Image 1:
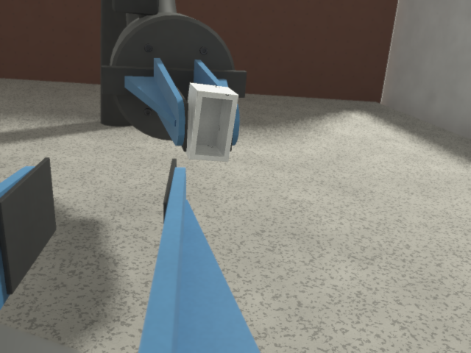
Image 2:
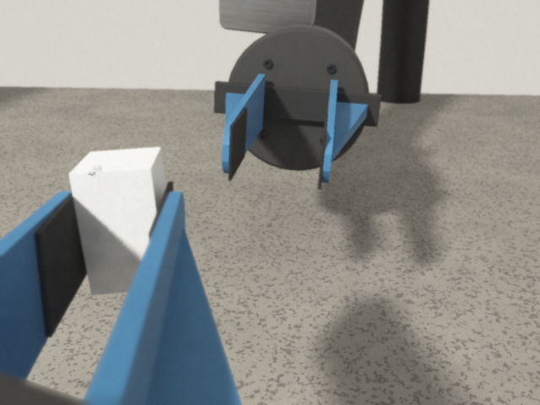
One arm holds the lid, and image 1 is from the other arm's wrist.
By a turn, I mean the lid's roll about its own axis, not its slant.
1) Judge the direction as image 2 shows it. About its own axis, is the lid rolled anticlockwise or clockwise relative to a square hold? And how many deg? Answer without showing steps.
Anticlockwise, 5 degrees

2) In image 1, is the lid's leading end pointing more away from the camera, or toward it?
Toward

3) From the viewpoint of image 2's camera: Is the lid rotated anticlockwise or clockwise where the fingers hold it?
Anticlockwise

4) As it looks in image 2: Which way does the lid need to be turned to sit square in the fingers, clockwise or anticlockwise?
Clockwise
